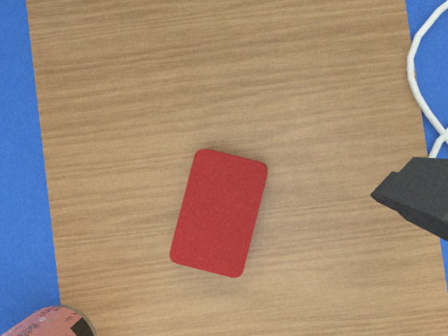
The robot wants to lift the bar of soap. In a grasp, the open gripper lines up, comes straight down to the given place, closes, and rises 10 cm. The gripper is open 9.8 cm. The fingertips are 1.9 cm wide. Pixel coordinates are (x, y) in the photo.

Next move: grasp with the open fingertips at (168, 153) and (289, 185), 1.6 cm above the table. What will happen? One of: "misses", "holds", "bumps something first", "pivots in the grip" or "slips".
holds
